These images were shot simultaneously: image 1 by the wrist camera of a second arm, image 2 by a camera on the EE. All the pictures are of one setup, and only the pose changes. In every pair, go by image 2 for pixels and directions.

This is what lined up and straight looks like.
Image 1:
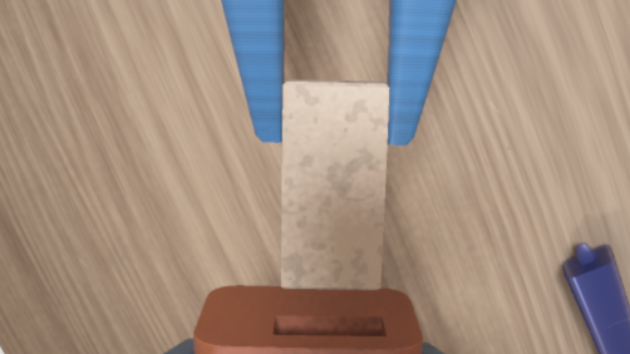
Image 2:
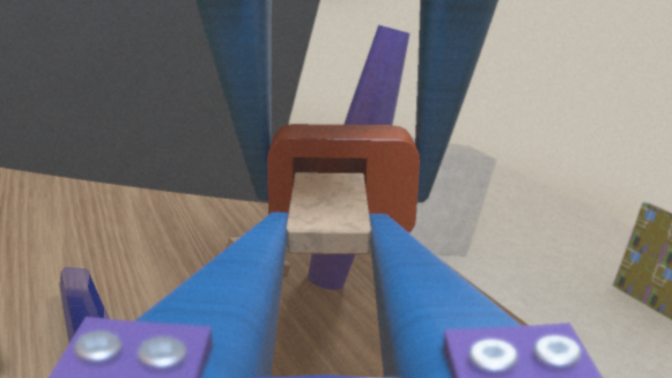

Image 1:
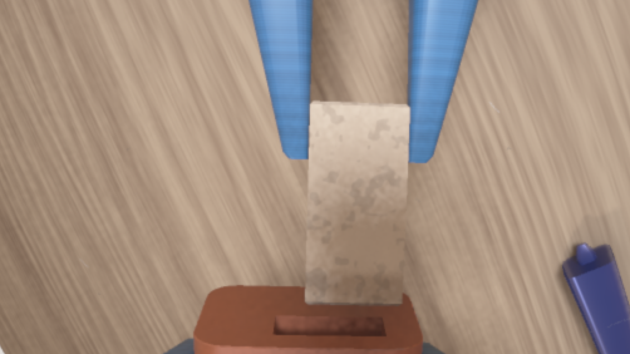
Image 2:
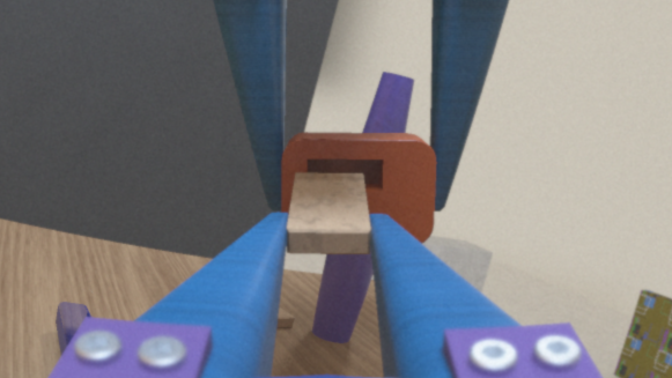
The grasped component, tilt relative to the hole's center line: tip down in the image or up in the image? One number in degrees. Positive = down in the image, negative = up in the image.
-9

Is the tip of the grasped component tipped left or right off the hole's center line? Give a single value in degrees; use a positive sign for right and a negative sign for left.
+1

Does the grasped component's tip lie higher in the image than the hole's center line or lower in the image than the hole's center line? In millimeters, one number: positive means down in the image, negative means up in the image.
+1.4

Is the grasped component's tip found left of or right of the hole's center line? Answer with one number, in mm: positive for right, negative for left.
-4.5

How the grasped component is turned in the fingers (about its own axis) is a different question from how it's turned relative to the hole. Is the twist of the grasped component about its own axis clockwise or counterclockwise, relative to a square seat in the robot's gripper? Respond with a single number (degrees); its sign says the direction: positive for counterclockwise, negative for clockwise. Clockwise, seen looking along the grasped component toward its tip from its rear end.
0

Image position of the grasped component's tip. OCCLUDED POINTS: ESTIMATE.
(329,183)

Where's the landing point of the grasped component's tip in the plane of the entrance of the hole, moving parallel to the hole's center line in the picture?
(329,179)

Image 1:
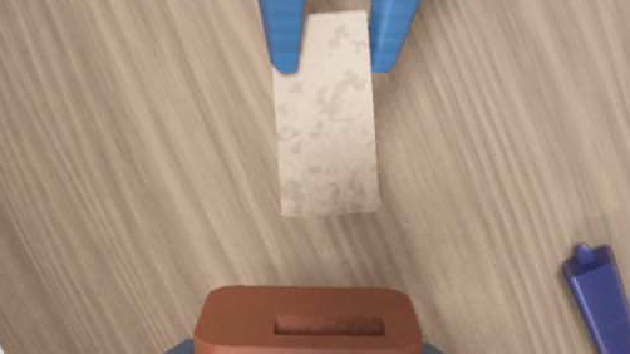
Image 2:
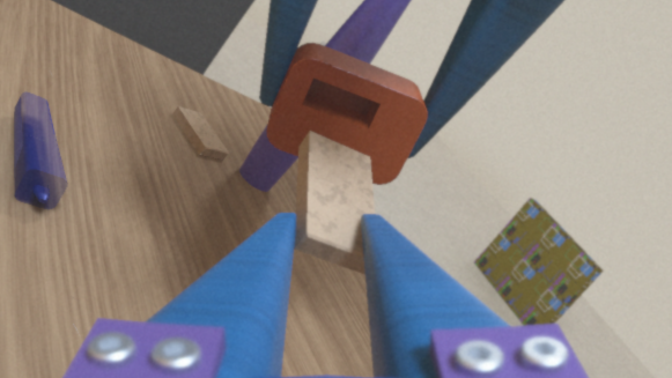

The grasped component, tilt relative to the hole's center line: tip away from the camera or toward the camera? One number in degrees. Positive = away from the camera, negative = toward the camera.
-12

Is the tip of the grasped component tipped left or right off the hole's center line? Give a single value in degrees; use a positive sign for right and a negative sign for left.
0

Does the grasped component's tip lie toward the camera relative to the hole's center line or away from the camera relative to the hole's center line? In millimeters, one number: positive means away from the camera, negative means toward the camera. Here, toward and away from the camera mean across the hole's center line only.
+4.8

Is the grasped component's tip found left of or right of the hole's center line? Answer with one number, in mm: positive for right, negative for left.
-2.3

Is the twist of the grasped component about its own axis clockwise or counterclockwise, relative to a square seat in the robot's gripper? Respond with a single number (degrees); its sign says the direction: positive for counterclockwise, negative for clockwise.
-28

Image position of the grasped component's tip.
(334,150)

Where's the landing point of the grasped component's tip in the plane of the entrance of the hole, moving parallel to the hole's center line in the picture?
(334,118)

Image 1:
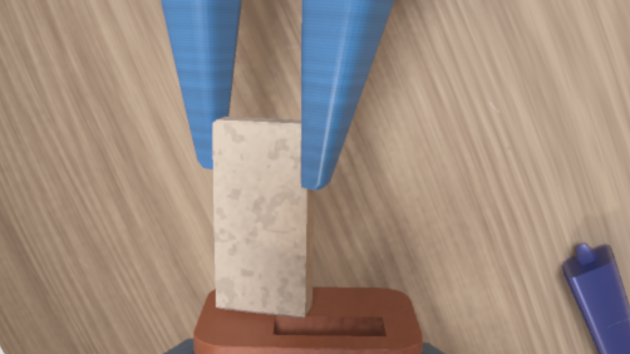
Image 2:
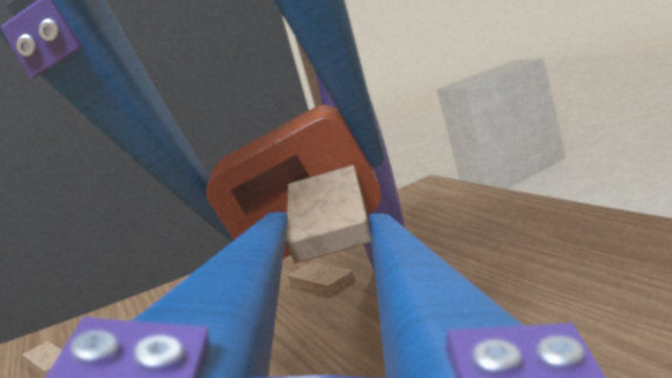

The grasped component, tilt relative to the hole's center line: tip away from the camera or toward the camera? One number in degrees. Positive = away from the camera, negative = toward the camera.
0

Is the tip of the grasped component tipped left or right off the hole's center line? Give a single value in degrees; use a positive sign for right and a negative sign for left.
0

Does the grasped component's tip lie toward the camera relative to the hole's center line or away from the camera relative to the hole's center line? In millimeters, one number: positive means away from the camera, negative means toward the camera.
-1.2

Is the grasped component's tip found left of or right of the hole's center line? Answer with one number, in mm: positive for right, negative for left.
+14.9

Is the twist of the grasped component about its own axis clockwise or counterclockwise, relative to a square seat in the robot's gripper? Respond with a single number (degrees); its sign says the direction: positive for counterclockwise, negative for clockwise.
+17

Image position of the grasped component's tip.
(324,184)

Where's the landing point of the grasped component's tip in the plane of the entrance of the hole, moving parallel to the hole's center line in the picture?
(324,183)

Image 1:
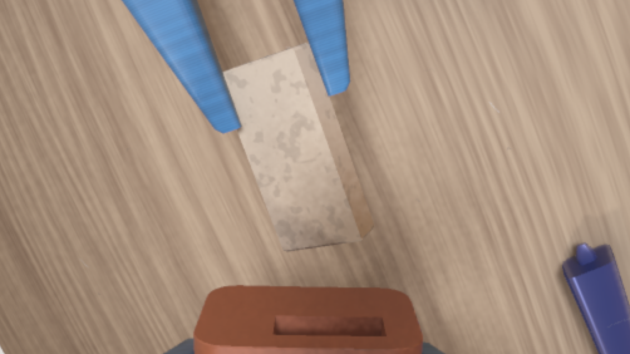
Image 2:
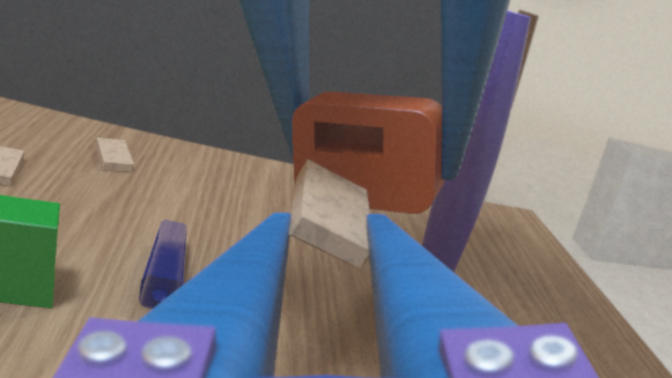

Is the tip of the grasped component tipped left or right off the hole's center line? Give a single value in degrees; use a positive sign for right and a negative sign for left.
-21

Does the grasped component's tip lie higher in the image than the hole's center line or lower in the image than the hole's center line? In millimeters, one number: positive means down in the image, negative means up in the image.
+8.5

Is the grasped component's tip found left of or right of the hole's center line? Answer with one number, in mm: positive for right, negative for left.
+0.3

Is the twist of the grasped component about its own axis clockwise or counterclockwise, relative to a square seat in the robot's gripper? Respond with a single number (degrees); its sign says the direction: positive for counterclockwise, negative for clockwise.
-28

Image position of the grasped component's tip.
(331,183)

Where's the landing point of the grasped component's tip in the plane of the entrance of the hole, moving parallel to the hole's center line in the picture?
(349,166)

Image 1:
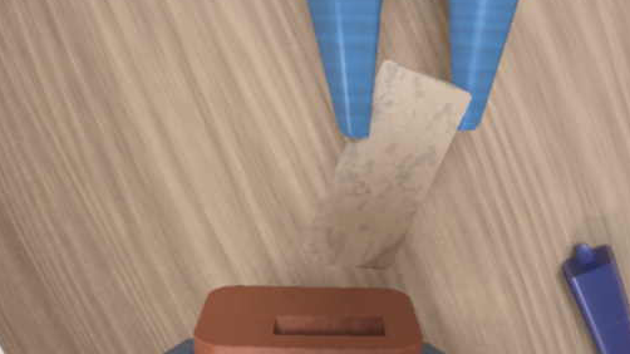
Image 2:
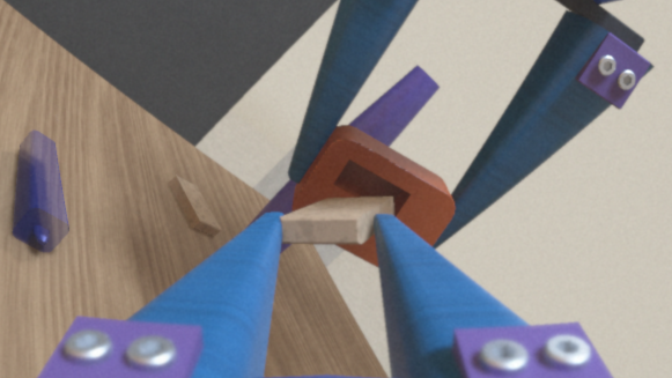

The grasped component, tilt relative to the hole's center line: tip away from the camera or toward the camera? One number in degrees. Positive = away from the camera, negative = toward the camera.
+17

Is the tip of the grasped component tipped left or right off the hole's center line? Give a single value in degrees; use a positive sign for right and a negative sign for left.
+14

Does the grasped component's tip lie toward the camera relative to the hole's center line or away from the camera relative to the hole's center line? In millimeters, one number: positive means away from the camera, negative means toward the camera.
+0.1

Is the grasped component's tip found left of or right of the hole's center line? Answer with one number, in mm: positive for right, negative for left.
-3.9

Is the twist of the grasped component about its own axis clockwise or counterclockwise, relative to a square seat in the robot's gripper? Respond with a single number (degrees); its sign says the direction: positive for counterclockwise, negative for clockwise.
+4

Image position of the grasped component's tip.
(361,208)

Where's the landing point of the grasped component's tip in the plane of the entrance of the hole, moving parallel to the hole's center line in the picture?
(359,191)
